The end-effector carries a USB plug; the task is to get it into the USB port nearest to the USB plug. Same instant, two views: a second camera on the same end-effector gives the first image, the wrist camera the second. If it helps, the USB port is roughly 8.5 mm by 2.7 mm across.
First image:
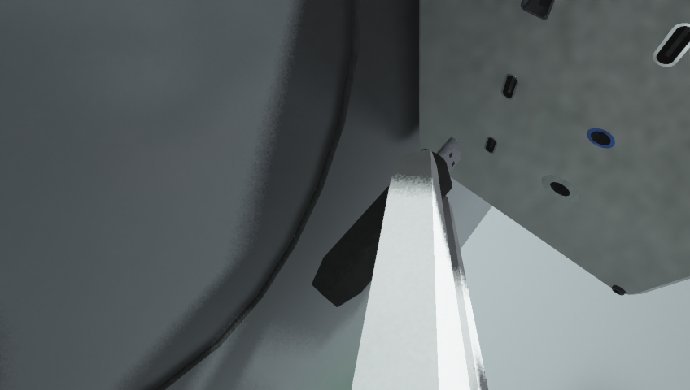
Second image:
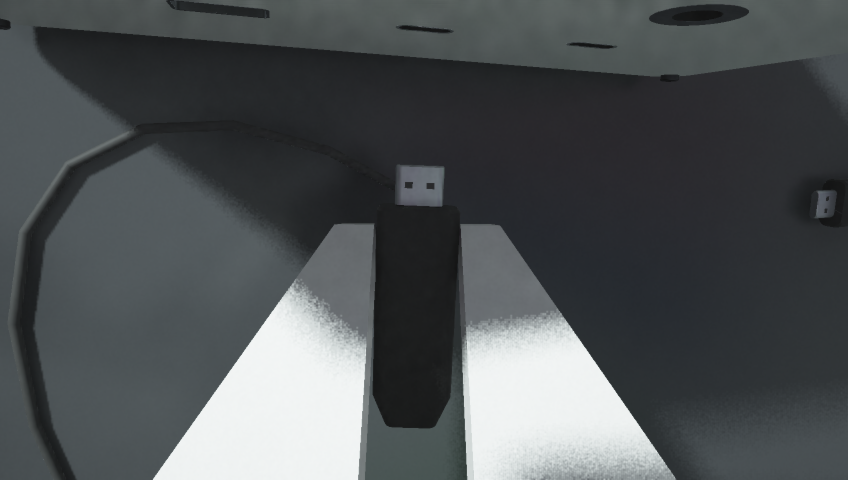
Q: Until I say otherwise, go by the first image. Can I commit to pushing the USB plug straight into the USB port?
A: Not yet. Turn the USB plug 15 degrees clockwise, as seen from its rear end. Then slide it straight in.
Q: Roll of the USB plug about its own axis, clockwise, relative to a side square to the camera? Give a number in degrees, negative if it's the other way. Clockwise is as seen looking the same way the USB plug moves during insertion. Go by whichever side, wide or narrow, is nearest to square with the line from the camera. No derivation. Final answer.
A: -30
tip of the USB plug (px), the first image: x=456, y=147
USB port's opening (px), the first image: x=509, y=87
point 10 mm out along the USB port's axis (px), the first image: x=485, y=114
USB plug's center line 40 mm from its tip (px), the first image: x=346, y=271
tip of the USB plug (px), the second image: x=420, y=165
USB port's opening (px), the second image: x=424, y=29
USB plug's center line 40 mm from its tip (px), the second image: x=411, y=384
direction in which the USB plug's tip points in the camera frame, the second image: [0.04, -0.98, -0.19]
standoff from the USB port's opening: 21.8 mm
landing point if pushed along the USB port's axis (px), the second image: x=424, y=29
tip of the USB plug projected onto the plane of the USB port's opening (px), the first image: x=509, y=87
